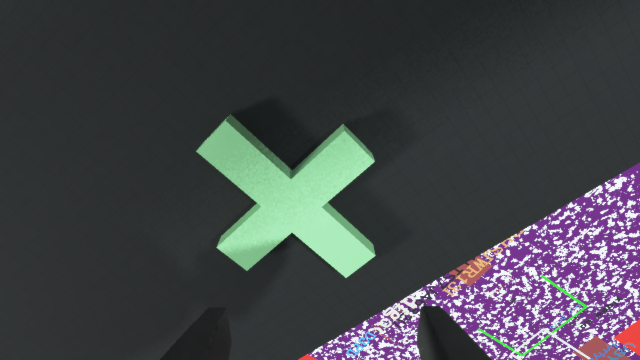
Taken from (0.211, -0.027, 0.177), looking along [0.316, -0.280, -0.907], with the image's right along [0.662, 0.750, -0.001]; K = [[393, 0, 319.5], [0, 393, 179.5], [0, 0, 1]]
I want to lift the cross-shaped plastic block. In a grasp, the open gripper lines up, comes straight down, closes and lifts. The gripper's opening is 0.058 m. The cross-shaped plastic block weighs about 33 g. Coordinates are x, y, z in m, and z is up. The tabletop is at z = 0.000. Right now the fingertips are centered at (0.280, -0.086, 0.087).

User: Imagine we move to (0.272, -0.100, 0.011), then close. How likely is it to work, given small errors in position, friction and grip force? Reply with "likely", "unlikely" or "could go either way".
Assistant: could go either way
